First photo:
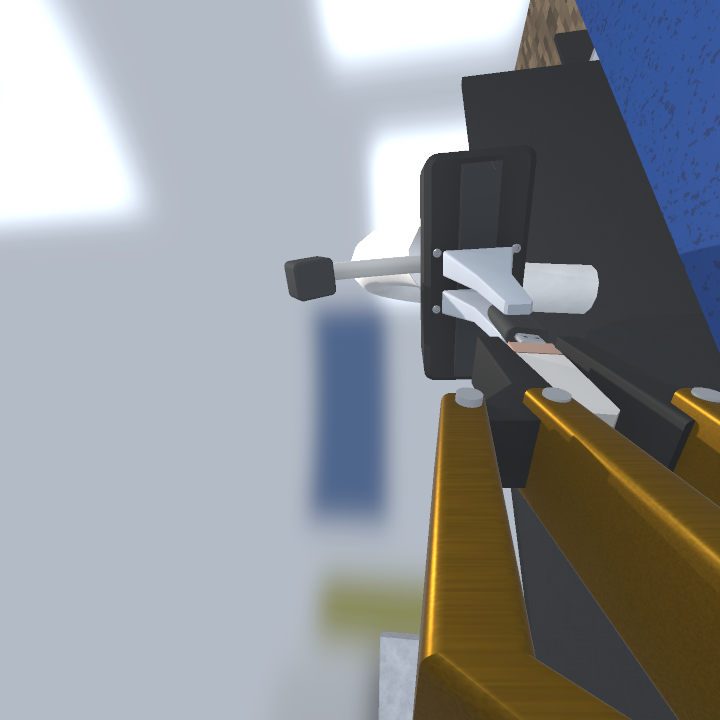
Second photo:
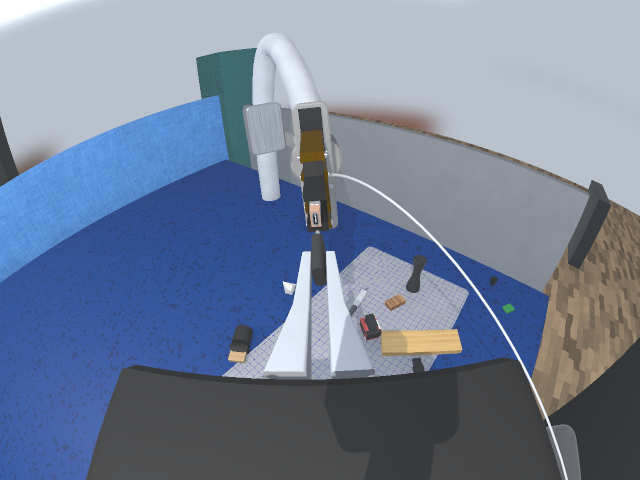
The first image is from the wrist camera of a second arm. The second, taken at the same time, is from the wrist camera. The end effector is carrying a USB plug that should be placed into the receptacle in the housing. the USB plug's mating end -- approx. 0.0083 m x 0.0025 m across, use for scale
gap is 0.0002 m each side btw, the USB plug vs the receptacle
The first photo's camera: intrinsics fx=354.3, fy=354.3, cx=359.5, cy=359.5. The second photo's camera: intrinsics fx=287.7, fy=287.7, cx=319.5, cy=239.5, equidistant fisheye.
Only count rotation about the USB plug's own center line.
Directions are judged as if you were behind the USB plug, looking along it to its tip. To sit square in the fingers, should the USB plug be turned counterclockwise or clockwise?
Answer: clockwise
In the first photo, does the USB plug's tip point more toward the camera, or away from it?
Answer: toward
